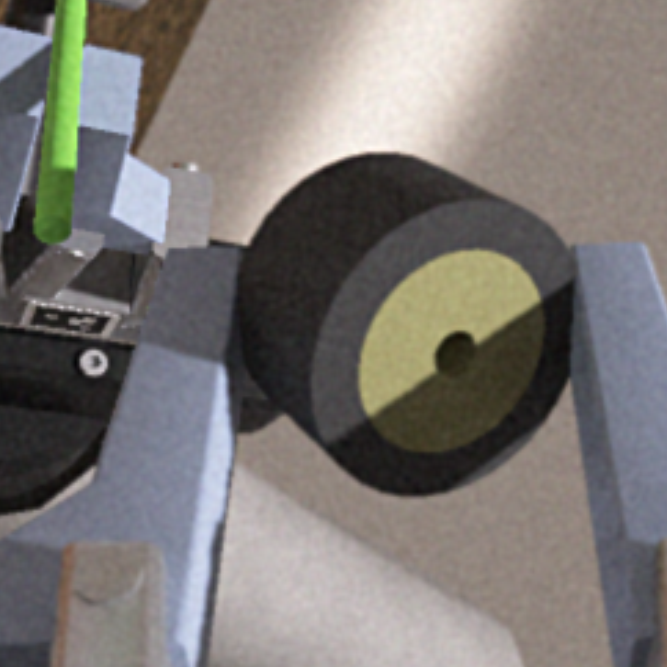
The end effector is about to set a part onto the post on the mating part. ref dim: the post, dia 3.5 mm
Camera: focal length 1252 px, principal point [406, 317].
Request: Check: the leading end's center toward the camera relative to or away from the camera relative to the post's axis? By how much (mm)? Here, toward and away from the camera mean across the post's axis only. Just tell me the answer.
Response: Away, 1.2 mm
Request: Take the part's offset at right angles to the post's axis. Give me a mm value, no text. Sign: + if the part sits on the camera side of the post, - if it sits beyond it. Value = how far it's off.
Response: -1.2
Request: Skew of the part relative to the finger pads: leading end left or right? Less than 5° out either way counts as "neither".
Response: Left
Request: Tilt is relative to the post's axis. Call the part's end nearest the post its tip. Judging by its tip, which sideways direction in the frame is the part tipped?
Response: Left
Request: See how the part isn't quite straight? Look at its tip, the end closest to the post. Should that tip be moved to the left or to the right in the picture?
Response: Right
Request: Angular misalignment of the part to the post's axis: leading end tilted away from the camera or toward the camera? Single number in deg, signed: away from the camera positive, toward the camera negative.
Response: 18
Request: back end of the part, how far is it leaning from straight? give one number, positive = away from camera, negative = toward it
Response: -18°
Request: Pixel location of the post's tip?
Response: [52, 234]
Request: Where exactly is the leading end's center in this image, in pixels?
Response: [361, 288]
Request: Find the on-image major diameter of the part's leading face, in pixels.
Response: 285 px
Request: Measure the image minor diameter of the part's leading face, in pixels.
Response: 232 px
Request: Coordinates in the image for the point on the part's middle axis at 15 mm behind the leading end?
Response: [443, 345]
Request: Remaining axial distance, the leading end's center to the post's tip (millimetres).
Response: 9.4 mm
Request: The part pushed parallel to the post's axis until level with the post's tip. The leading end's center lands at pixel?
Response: [349, 228]
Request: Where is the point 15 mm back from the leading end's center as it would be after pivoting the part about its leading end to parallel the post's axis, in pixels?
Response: [384, 398]
